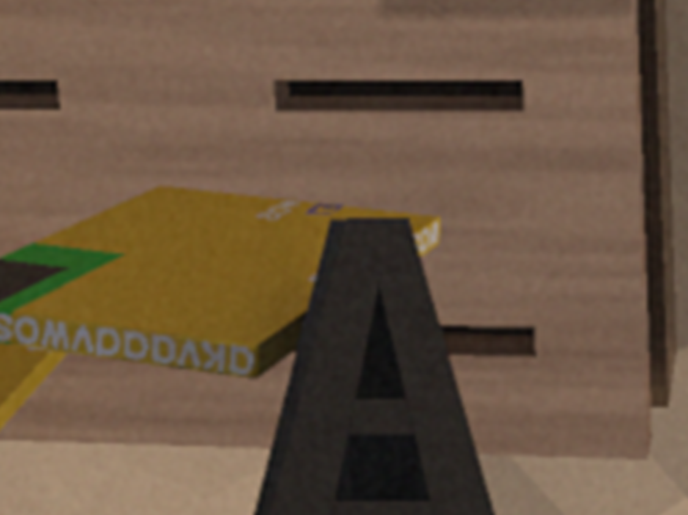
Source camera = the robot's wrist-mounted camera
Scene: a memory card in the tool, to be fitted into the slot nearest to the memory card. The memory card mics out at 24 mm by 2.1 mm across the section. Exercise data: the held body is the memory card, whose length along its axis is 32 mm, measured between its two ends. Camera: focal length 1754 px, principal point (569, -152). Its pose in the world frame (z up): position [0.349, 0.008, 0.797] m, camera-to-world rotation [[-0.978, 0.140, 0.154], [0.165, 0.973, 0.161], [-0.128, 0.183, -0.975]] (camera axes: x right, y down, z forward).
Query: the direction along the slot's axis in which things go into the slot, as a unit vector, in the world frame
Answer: [0.00, 0.00, -1.00]
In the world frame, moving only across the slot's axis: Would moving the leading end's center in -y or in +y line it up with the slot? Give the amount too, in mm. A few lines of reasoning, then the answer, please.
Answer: Move right ≈ 0.0 mm, along [-0.99, 0.17, 0.00]
Move down in the image ≈ 2.1 mm, along [0.17, 0.99, 0.00]
y: 0.0 × 0.17 + 2.1 × 0.99 = 2.1 mm
=> 2.1 mm +y
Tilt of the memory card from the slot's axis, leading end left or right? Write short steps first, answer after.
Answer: Leading end at (297, 212)
30 mm back along its center line: (94, 328)
If it were straight, that would be at (162, 398)
The difference has a component of 69.3 px left
At about 15.44 px/mm, that's 69.3 / 15.44 = 4.5 mm
Its back end leans asin(4.5 / 30) = 9° that way, so its leading end points right
=> Right
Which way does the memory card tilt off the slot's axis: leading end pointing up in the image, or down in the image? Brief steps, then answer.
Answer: Leading end at (297, 212)
30 mm back along its center line: (94, 328)
If it were straight, that would be at (162, 398)
The difference has a component of 61.7 px up in the image
At about 14.93 px/mm, that's 61.7 / 14.93 = 4.1 mm
Its back end leans asin(4.1 / 30) = 8° that way, so its leading end points down in the image
=> Down
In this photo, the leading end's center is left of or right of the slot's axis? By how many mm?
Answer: 0.0 mm
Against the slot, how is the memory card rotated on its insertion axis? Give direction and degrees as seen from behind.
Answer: Clockwise 3°
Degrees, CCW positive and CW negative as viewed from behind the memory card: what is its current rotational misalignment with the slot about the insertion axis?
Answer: -3°
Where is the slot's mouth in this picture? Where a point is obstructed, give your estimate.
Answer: (398, 95)
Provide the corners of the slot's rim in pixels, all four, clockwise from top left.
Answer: (273, 79), (523, 79), (524, 111), (275, 110)
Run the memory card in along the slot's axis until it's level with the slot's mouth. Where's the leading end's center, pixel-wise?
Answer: (397, 75)
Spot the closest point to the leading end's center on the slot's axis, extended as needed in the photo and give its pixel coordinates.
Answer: (298, 238)
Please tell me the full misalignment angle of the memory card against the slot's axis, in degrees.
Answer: 12
